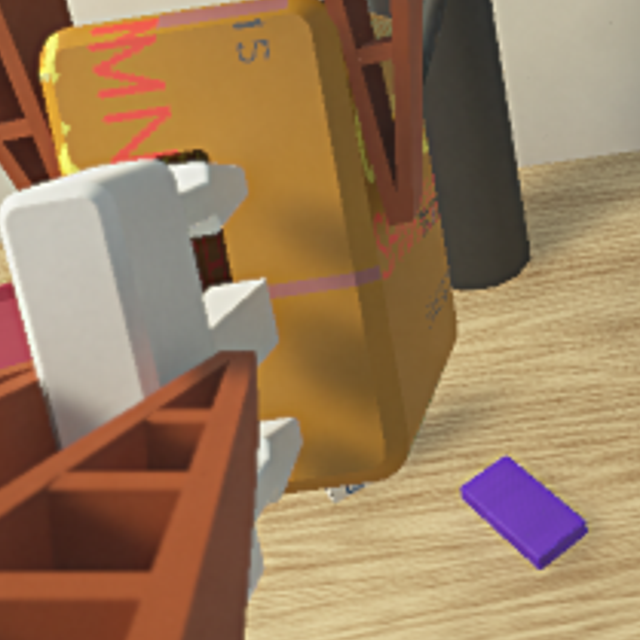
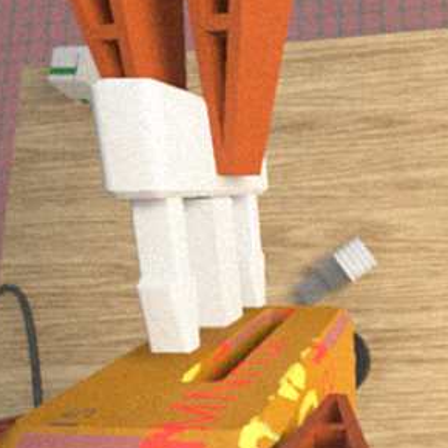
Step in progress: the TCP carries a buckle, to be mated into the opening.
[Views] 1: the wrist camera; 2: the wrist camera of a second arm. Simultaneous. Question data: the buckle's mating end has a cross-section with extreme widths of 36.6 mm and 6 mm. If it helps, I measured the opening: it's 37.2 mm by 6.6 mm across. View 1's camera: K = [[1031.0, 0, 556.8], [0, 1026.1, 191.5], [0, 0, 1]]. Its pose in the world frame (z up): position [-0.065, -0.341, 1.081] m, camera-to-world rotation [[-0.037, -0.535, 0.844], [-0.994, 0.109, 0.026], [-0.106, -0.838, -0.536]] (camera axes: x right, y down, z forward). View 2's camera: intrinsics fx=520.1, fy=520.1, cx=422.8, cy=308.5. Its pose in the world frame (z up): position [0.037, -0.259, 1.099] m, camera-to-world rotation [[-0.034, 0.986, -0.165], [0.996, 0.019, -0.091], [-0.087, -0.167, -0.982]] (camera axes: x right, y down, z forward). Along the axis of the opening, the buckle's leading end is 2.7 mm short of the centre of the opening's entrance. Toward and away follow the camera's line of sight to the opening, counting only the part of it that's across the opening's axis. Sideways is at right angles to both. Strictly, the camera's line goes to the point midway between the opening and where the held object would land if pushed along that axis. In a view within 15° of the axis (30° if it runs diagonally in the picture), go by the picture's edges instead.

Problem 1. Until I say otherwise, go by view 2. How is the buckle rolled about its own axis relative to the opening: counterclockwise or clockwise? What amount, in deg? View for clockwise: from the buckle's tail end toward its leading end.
counterclockwise, 1 degree

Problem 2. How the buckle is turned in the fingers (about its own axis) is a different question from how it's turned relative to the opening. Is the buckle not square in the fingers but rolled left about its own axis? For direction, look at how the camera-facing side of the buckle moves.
no

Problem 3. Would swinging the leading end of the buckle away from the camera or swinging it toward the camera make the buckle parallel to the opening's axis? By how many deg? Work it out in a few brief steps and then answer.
If it were straight, the buckle would be seen about 74° from end-on
It's seen about 76° from end-on
Its tail end leans 76 - 74 = 2° away from the camera, so its leading end points toward the camera
Final answer: away, 2 degrees

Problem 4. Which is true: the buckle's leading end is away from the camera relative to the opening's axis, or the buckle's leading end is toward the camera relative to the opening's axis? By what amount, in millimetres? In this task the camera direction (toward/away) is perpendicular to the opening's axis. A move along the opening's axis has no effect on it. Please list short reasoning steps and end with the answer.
View 2: leading end at [217, 323], opening at [248, 338]
View 1: leading end at [247, 313], opening at [209, 312]
Let g be the gap along the axis, d the offset away from view 2's camera, and s the offset to the right in view 2
s ≈ -4.7 mm
In view 2 it looks 3.2 mm out along the axis: 0.95 g + 0.31 d + 0.01 s = 3.2
In view 1 it looks 2.4 mm across the axis (down is positive): 1.0 d - 0.02 s = 2.4
Solving: g = 2.7 mm, d = 2.3 mm
Final answer: away, 2.3 mm
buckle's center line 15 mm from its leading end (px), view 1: [201, 356]
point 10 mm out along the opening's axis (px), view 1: [176, 335]
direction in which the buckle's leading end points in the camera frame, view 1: [0.00, -0.17, 0.99]
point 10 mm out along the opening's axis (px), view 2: [242, 282]
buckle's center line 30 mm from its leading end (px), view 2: [198, 143]
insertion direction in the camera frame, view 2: [0.01, 0.96, 0.28]
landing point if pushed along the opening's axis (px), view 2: [219, 337]
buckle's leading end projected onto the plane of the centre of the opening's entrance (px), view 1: [254, 307]

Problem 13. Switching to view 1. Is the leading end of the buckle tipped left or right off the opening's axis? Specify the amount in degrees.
left, 1 degree
